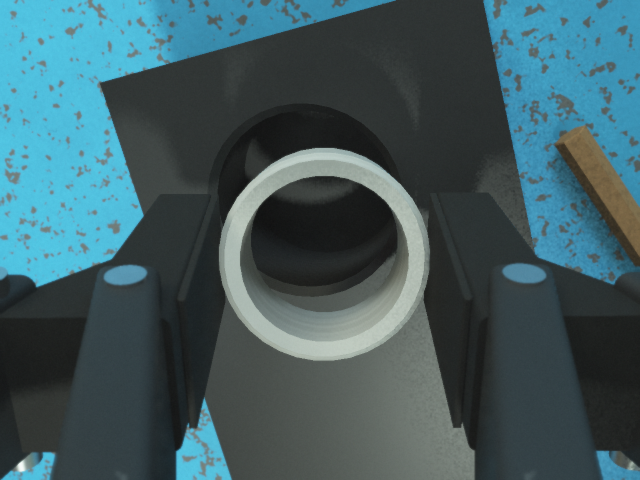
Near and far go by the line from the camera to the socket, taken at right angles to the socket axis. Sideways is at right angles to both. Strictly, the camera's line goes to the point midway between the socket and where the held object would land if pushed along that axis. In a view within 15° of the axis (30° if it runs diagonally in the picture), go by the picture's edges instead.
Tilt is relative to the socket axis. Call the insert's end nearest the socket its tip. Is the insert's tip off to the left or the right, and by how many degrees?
The left, 3.3°
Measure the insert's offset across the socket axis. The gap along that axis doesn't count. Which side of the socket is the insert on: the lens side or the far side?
the far side
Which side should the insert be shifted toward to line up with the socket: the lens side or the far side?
the lens side
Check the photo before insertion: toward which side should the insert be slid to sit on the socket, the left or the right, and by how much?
The left, 6.2 mm
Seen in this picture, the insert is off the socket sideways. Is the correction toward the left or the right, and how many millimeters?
Toward the left, 6.2 mm
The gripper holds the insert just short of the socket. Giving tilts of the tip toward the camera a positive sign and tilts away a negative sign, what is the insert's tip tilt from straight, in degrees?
-11.7°
